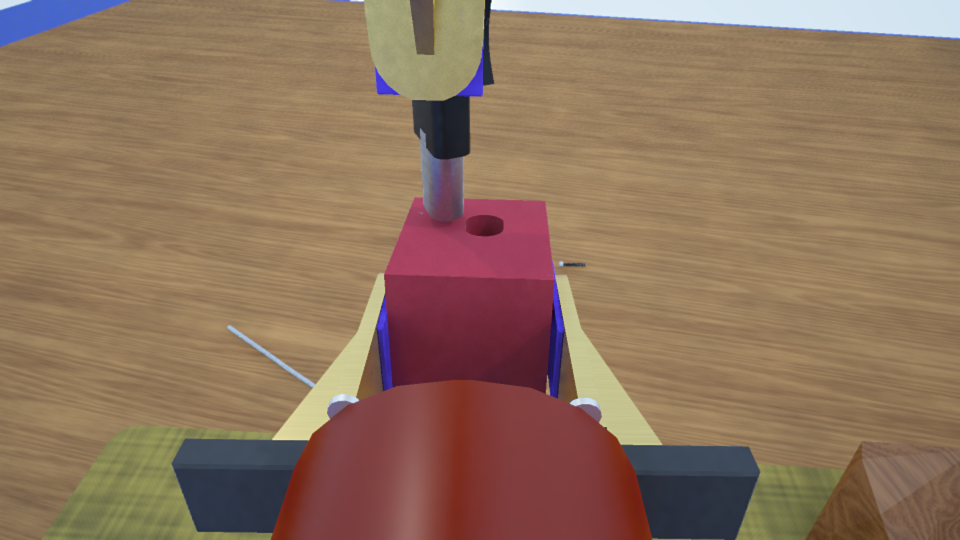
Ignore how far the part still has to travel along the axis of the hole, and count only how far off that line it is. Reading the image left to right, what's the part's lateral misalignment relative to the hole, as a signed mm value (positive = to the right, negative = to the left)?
-9.4 mm

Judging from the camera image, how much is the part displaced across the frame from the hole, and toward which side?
9.4 mm toward the left

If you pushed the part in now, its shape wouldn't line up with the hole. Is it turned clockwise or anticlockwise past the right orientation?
It's turned anticlockwise past it.

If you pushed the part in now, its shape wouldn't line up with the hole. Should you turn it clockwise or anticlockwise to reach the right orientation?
Turn it clockwise.

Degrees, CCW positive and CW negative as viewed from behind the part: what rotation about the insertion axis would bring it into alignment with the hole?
-25°

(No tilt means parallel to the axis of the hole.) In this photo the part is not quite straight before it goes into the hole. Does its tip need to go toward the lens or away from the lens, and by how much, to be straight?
Toward the lens, 9°

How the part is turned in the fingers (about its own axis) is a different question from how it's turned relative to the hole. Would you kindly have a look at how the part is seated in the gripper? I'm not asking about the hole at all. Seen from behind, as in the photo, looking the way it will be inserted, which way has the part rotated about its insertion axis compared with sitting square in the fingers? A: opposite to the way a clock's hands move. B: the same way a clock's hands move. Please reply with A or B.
A

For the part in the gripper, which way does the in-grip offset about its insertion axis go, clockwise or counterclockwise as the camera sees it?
counterclockwise

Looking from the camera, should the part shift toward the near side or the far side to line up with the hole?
Near side

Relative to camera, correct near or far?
Near
